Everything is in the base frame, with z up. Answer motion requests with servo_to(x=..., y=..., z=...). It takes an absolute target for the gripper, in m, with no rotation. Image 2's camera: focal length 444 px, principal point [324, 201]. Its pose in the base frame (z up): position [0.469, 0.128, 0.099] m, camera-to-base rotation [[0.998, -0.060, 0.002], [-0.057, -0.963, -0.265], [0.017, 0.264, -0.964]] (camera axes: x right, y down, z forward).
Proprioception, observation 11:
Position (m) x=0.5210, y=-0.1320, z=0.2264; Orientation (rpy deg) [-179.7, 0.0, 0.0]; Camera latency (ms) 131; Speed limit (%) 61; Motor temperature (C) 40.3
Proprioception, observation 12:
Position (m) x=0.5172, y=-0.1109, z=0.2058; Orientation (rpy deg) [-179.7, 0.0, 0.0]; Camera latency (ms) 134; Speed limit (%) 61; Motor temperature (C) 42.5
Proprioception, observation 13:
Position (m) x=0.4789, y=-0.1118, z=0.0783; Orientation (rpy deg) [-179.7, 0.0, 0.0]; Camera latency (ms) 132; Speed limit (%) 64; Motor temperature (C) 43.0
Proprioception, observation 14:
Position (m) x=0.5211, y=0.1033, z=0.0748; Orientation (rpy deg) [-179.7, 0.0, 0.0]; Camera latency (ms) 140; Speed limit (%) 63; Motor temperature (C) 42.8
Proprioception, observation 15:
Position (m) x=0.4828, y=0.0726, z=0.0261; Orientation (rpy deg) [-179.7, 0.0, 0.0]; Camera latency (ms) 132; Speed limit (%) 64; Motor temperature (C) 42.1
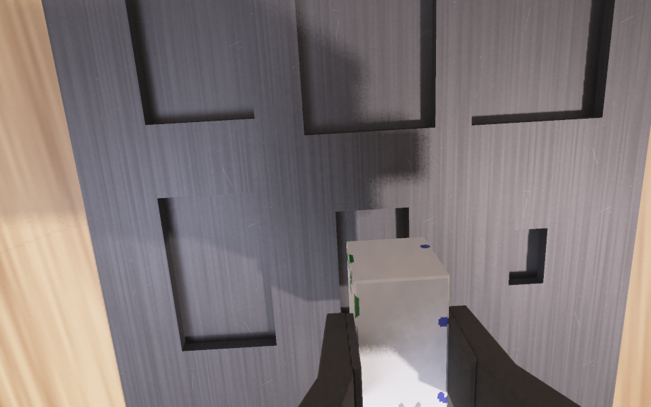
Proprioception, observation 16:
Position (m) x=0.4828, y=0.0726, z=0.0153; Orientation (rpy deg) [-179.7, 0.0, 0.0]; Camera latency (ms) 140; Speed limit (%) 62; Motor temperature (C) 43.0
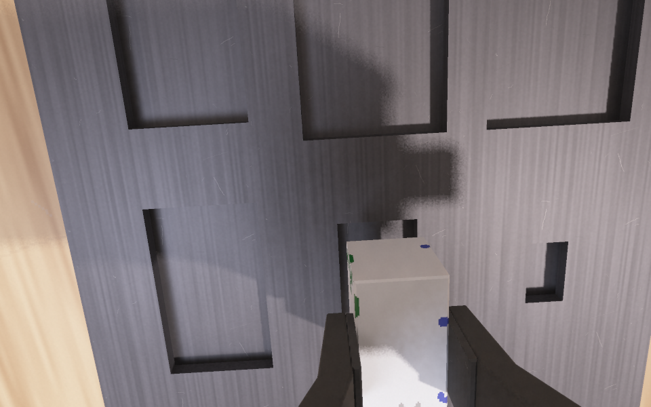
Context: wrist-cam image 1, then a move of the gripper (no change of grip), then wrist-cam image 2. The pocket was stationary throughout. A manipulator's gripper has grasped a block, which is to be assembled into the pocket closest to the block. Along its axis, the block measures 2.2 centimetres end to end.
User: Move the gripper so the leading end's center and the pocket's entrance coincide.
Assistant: servo_to(x=0.4823, y=0.0727, z=0.0061)

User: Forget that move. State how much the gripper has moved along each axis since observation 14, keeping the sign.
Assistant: x=-0.0383, y=-0.0307, z=-0.0595
